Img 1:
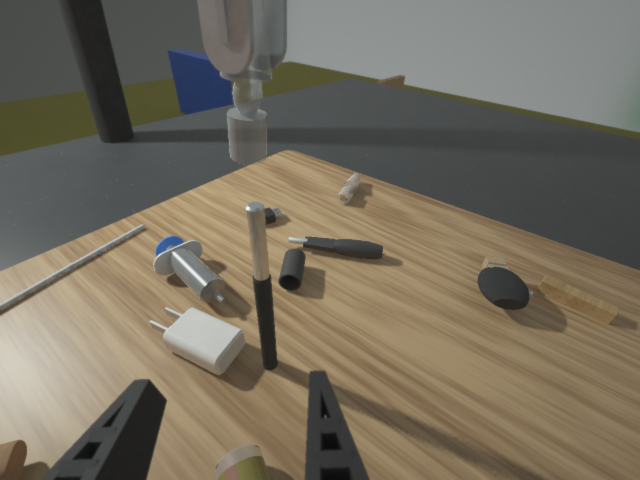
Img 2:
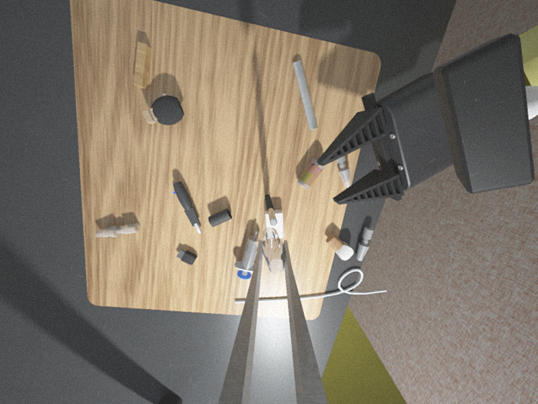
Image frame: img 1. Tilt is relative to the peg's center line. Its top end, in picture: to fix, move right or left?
left
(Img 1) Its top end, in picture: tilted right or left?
right
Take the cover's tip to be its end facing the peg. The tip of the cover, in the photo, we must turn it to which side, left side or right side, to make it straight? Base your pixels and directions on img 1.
right
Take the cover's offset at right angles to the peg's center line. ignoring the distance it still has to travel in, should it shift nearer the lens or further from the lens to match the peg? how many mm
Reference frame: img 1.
nearer the lens, 6.8 mm
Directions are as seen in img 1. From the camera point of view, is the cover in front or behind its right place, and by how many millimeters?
Behind, 6.8 mm
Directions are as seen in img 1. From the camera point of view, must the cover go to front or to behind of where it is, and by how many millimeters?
To front, 6.8 mm
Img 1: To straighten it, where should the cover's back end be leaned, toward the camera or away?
It should be leaned away from the camera.
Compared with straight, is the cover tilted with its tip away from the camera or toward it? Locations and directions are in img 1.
It's tilted with its tip away from the camera.
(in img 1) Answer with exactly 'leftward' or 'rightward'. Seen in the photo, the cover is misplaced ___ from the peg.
leftward
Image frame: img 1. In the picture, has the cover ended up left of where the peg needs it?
Yes
